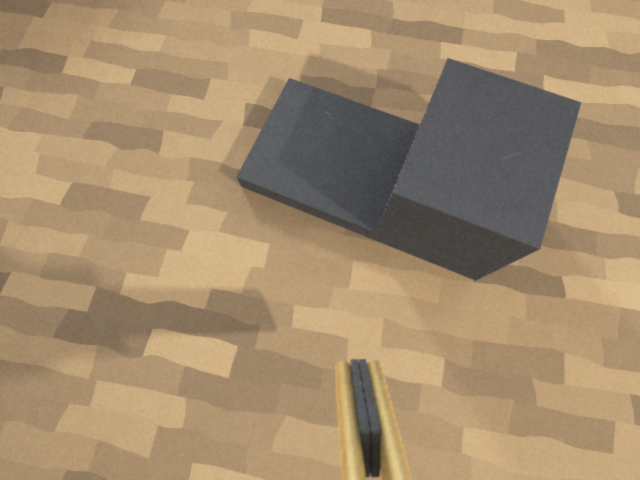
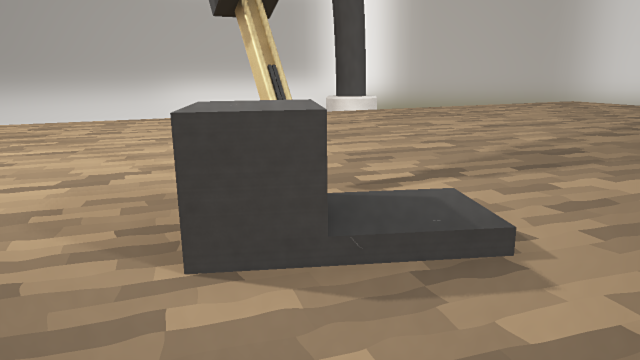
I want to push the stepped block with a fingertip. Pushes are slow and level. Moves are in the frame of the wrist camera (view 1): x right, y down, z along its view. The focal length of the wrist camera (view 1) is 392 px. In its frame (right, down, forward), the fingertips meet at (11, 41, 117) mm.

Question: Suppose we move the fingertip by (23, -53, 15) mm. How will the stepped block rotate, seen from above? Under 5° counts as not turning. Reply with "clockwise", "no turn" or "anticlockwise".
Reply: no turn

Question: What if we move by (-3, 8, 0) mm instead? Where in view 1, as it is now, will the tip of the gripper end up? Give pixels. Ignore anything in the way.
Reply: (347, 405)

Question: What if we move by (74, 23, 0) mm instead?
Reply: (605, 454)
